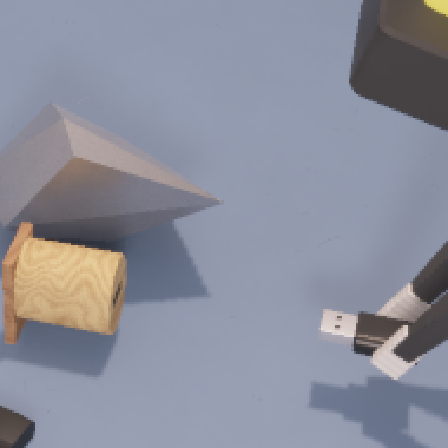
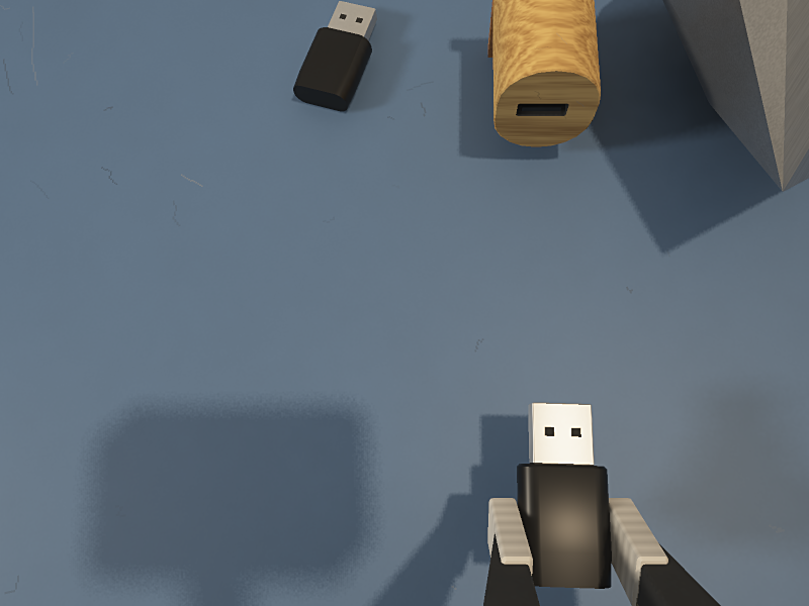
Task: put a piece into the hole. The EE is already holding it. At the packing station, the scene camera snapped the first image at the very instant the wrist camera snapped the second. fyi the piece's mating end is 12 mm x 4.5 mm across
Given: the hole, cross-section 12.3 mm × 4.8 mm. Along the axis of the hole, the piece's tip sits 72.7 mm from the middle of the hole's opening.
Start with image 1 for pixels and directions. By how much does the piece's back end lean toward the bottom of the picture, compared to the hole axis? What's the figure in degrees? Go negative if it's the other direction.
1.7

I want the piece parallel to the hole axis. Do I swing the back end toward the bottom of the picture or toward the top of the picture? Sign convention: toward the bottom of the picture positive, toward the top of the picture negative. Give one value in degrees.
-1.7

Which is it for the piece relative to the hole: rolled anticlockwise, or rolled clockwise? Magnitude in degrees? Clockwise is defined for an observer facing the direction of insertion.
clockwise, 2.6 deg

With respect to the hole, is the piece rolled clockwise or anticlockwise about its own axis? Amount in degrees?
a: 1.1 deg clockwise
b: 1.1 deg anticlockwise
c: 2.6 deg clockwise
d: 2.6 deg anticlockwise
c

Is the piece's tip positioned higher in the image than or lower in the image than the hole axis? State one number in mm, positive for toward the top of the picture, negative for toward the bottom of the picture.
2.7

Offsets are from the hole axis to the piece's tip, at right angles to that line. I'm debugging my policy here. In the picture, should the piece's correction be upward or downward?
Downward

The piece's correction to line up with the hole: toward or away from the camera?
Away

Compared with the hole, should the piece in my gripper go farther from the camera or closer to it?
It should go farther from the camera.

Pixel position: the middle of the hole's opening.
(117, 294)

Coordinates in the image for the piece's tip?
(321, 324)

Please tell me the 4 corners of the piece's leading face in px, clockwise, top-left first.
(324, 308), (322, 318), (318, 339), (319, 329)

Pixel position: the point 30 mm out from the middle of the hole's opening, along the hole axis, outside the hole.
(199, 309)

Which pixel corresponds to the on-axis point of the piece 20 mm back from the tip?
(379, 336)

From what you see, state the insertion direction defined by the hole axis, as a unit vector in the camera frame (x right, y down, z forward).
[-0.95, -0.13, 0.27]

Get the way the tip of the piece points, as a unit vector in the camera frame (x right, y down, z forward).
[-0.95, -0.17, 0.25]

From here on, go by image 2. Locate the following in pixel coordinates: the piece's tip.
(559, 404)

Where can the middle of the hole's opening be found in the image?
(542, 109)

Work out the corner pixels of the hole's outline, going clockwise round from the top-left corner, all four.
(517, 103), (569, 103), (565, 116), (515, 115)

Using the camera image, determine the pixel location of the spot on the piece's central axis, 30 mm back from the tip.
(564, 562)

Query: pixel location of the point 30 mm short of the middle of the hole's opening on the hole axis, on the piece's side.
(545, 220)

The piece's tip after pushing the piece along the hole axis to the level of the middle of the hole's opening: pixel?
(547, 102)

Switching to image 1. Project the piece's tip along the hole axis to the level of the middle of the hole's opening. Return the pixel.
(118, 286)
